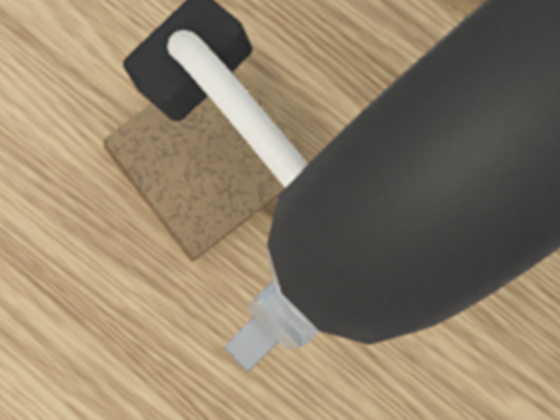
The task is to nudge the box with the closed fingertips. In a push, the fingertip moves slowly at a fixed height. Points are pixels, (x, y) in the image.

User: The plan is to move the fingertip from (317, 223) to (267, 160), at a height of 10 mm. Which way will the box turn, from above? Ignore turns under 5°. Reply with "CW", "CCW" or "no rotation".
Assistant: CCW
